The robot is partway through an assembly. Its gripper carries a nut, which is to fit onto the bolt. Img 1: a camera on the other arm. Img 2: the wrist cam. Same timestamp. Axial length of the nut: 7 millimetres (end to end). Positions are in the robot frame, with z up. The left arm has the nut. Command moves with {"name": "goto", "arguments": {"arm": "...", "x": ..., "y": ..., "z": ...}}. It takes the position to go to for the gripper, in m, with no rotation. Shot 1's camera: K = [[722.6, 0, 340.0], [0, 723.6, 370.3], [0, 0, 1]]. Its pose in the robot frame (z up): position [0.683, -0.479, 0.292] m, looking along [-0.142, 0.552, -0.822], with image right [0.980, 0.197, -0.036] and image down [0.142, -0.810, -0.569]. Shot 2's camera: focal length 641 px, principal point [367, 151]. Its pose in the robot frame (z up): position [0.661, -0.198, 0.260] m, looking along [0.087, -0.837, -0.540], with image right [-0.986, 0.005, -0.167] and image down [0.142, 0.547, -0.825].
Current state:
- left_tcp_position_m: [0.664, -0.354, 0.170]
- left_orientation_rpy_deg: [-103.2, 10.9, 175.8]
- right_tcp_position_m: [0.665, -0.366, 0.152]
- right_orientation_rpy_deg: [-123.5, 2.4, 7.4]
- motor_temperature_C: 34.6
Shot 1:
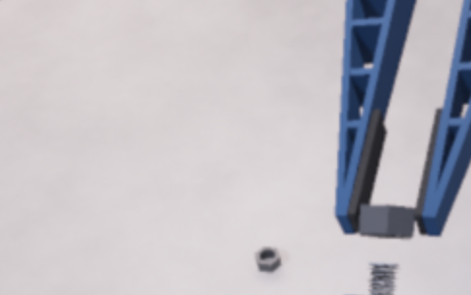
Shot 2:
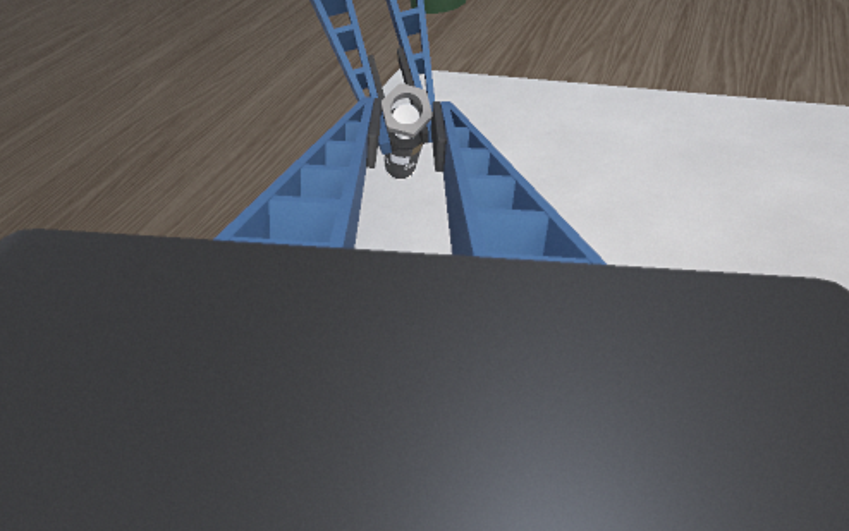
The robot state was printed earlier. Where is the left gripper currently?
[0.664, -0.354, 0.170]
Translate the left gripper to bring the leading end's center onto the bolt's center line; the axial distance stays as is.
{"name": "goto", "arguments": {"arm": "left", "x": 0.664, "y": -0.354, "z": 0.170}}
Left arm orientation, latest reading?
[-103.2, 10.9, 175.8]
